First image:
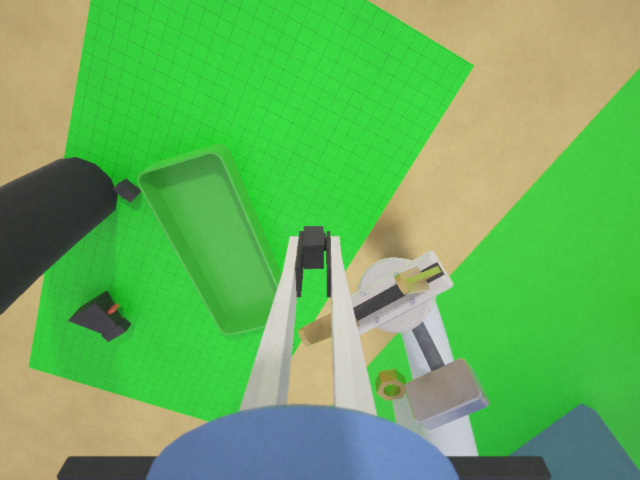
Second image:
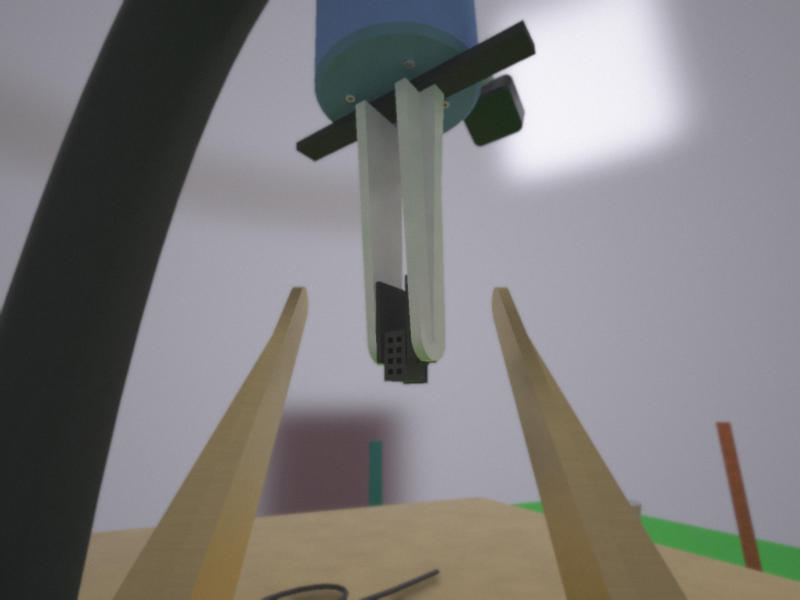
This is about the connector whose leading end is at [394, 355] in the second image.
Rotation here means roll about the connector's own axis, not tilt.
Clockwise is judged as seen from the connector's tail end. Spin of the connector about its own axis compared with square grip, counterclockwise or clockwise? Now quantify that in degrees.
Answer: Counterclockwise, 1 degree
